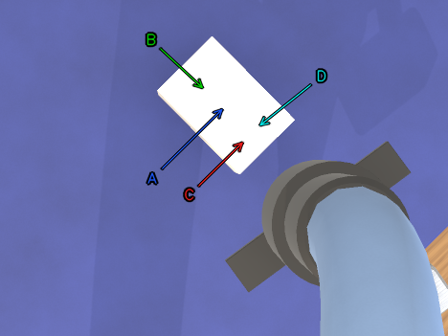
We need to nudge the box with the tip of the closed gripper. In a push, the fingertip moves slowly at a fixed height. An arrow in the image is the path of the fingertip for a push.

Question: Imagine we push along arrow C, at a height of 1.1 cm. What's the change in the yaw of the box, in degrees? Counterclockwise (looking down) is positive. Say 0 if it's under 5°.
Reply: 33
